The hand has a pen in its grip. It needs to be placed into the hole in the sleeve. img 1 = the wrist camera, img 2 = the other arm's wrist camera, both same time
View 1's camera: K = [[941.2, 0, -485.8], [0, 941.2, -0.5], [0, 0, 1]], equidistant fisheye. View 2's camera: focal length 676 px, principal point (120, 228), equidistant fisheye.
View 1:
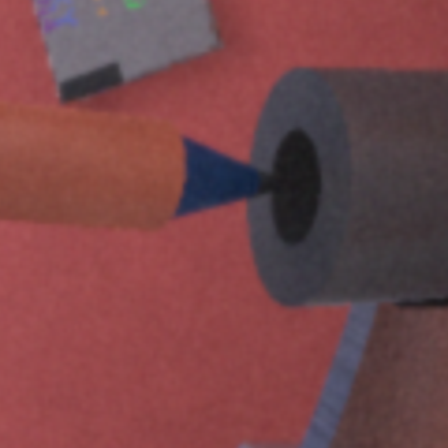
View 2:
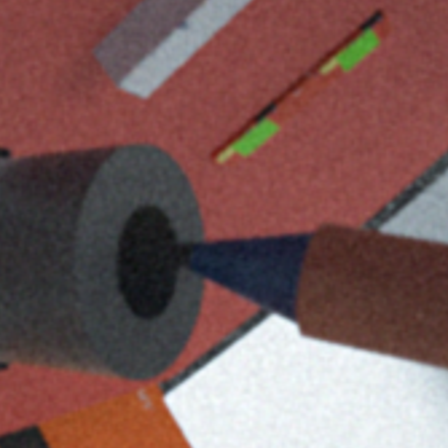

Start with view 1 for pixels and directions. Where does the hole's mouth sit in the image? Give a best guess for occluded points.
(294, 187)

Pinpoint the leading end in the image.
(278, 184)

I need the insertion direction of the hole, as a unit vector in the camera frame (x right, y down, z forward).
[0.94, 0.03, -0.33]

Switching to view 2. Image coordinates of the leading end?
(162, 250)

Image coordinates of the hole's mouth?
(150, 262)

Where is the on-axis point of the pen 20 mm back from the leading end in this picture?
(412, 299)

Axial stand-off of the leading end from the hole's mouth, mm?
1 mm

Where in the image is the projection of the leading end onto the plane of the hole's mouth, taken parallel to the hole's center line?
(151, 250)

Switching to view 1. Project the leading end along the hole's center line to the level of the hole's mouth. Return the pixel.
(289, 184)

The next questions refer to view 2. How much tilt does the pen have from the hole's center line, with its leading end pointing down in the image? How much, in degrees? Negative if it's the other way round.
-10.0

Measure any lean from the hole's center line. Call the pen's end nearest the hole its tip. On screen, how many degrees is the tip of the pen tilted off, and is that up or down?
10.0°, up

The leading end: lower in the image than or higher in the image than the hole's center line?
Higher

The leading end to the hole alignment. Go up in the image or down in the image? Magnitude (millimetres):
Down, 1 mm

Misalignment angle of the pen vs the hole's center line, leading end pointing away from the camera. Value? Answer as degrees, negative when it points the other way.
-4.5

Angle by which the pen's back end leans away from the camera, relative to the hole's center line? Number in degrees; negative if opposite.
+4.5

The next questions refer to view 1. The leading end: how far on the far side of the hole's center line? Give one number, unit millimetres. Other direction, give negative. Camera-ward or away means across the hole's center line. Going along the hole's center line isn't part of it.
+1

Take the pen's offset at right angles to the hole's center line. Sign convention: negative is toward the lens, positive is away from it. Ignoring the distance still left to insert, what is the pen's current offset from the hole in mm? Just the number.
1

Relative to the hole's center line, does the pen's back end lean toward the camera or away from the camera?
Toward

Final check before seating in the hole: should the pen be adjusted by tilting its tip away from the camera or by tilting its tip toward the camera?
It should be adjusted by tilting its tip 10.4° toward the camera.
